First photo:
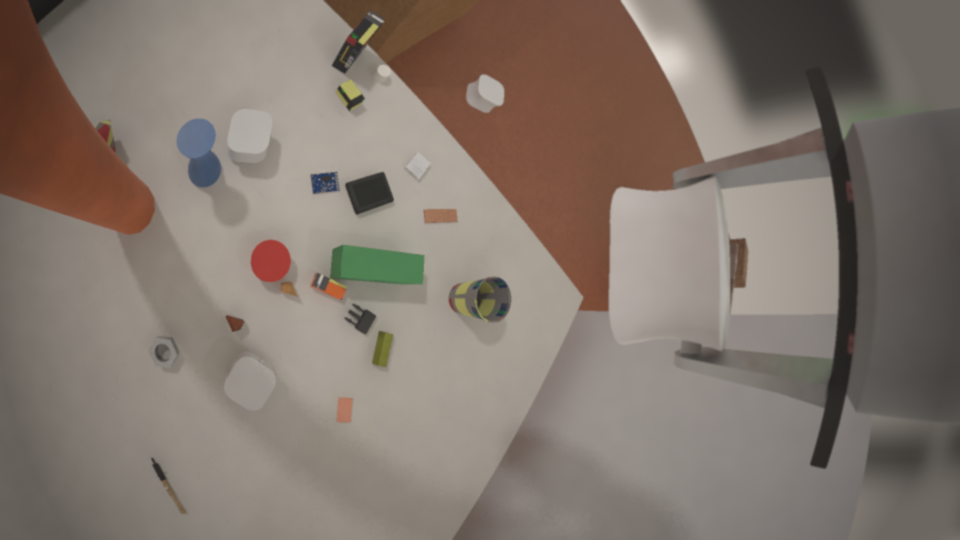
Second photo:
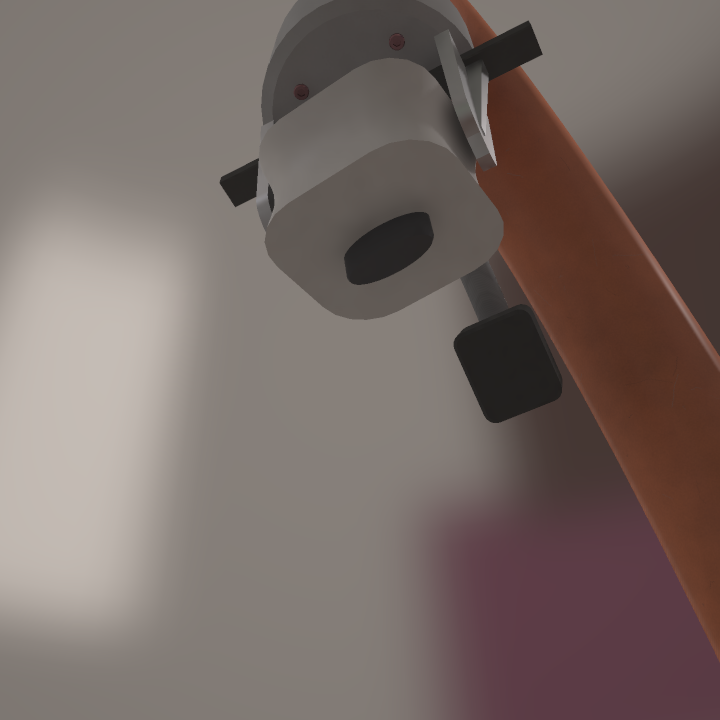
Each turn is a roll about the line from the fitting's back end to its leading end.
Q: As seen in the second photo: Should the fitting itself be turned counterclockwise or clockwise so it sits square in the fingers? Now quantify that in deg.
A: 7.6° clockwise
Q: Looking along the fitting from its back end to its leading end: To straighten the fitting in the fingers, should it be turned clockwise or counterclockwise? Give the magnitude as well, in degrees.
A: 7.6° counterclockwise
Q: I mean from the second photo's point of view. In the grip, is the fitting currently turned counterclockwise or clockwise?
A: Counterclockwise
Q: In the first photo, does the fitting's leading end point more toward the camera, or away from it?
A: Away
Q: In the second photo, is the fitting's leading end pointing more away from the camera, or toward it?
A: Toward
